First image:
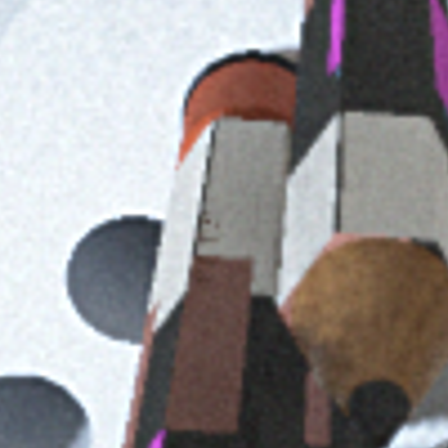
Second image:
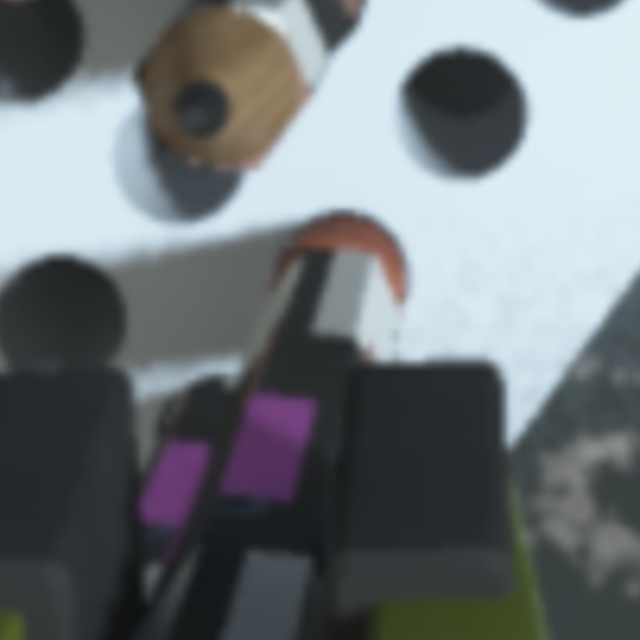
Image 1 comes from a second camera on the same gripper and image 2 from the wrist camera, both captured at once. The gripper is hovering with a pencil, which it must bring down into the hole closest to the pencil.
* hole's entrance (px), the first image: (253, 118)
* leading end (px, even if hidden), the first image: (253, 119)
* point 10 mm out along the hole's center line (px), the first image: (246, 178)
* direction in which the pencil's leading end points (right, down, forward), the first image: [-0.02, -0.29, 0.96]
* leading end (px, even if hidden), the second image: (342, 277)
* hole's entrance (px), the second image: (341, 277)
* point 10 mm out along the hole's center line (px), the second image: (333, 308)
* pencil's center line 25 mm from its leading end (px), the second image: (319, 363)
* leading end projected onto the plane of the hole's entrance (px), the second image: (342, 277)
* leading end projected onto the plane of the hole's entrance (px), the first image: (253, 118)
